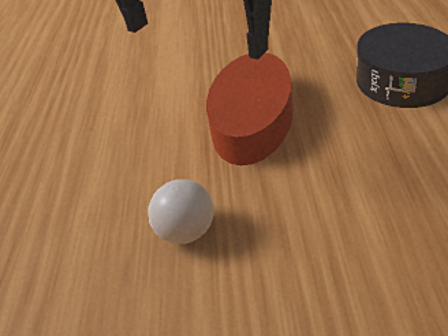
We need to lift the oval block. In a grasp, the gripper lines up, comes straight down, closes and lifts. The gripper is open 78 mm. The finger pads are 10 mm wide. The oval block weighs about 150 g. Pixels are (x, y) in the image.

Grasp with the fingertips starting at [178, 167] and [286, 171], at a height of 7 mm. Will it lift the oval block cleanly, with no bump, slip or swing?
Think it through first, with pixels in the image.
Way in: clear.
Between the pads: nothing. They close 6 mm to the side of it.
Answer: No.
